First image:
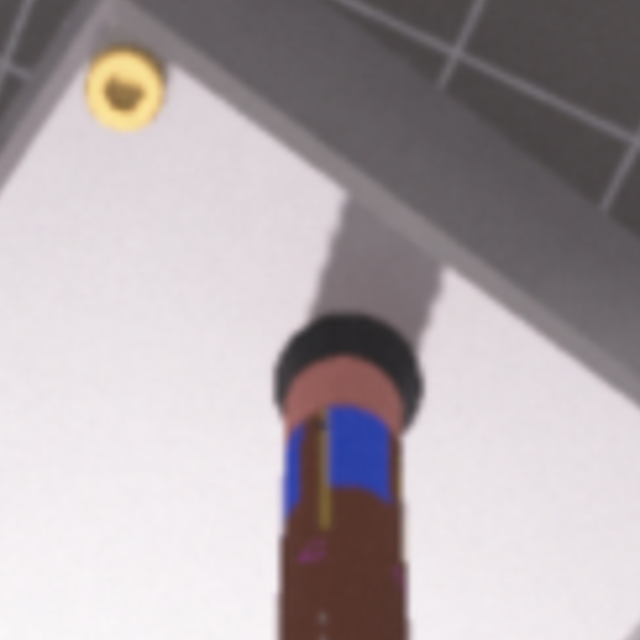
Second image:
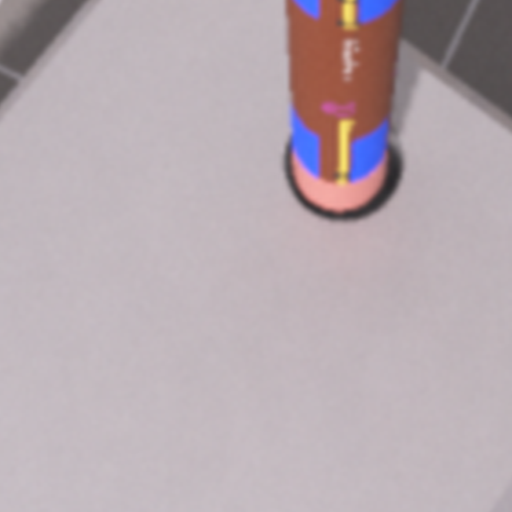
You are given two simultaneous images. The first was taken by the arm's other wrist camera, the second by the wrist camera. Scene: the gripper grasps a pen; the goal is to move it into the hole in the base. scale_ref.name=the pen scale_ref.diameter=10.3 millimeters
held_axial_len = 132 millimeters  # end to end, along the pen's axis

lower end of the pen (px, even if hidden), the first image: (342,410)
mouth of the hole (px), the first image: (348,386)
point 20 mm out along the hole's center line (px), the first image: (336,470)
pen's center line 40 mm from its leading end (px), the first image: (342,589)
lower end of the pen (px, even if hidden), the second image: (339,165)
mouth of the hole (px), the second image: (343,161)
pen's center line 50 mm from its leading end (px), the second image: (343,35)
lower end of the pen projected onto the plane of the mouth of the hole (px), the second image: (340,170)
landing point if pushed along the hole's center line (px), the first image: (344,398)
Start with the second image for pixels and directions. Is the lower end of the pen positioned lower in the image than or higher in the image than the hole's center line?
lower
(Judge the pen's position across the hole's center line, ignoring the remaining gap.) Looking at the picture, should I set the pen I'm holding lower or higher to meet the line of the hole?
higher
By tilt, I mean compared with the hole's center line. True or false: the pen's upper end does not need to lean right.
true
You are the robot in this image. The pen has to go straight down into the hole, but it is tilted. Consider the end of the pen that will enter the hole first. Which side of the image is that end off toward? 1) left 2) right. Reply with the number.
1
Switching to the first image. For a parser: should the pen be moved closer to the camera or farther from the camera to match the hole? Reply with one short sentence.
It should be moved closer to the camera.
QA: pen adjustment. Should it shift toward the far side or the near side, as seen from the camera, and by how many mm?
Near side, 1.2 mm
